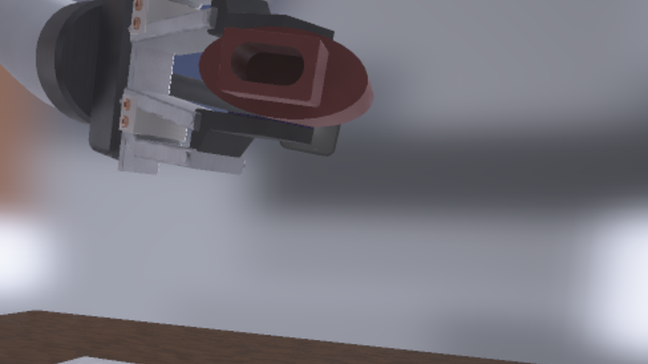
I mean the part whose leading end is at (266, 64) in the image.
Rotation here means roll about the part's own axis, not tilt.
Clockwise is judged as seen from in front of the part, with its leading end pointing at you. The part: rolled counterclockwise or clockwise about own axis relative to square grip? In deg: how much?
Counterclockwise, 3 degrees

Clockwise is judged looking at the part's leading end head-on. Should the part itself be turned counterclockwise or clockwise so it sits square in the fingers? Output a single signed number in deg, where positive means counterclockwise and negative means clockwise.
-3

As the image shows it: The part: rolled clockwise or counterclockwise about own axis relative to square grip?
Counterclockwise
